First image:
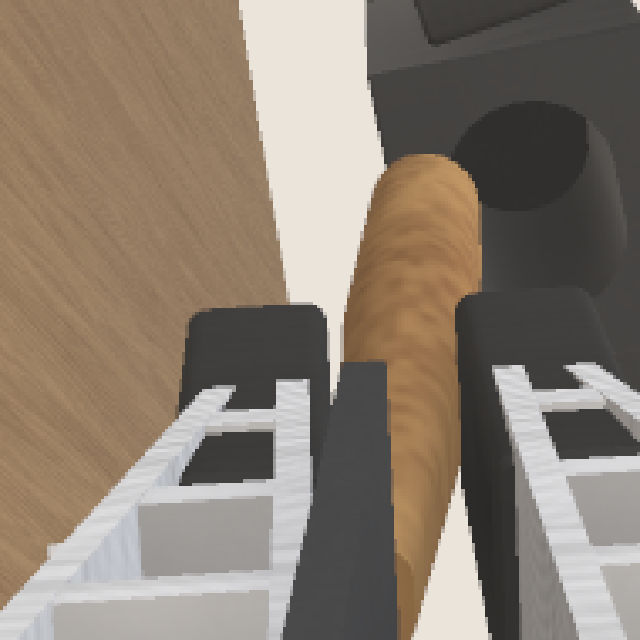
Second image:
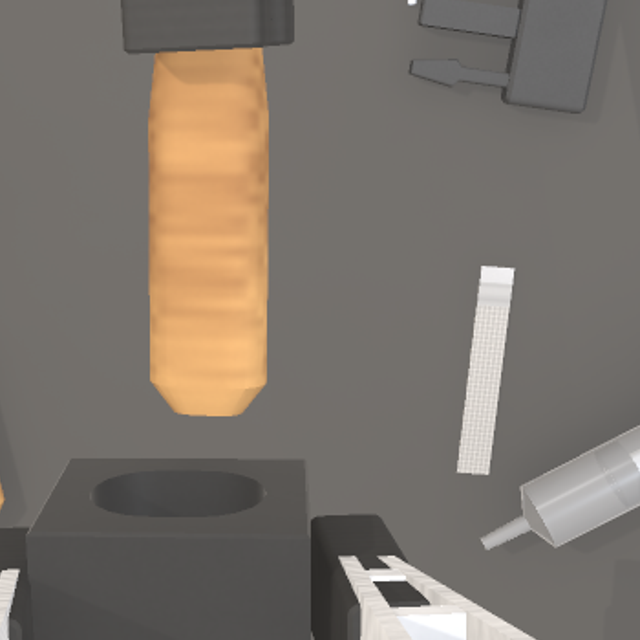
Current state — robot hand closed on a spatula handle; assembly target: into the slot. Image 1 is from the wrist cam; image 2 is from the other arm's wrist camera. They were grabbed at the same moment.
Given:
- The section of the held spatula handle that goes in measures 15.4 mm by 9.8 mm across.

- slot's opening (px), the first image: (537, 209)
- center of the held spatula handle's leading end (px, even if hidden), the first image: (427, 222)
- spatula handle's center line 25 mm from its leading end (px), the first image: (415, 313)
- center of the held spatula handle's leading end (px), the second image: (208, 410)
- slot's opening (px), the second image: (177, 492)
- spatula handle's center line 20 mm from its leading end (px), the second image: (208, 258)
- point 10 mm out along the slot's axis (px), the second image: (175, 415)
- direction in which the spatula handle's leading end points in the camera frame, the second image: [0.00, 0.99, 0.16]
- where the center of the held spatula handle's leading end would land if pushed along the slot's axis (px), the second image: (209, 465)
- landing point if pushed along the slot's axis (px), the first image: (425, 199)

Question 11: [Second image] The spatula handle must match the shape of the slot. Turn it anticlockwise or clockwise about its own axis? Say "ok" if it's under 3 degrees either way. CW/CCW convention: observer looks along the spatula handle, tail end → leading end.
anticlockwise

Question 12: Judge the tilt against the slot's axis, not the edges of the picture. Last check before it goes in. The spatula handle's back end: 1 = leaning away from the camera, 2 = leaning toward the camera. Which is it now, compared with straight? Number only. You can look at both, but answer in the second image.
1

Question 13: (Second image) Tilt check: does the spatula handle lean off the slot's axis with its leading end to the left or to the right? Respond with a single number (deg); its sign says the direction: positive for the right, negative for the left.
-1

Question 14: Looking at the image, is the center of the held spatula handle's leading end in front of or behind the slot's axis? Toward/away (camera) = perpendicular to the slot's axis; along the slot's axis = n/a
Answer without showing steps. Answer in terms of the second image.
behind

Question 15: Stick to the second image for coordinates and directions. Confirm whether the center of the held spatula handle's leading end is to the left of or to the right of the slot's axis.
right

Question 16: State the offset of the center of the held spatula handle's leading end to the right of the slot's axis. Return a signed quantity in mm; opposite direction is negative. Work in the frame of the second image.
4.1

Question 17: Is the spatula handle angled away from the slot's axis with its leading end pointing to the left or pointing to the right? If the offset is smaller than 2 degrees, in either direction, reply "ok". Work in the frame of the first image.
right

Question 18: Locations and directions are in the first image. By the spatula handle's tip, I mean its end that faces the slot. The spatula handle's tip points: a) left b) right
b

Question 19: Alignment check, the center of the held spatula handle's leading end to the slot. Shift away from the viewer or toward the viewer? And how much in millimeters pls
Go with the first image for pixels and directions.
away, 3.1 mm
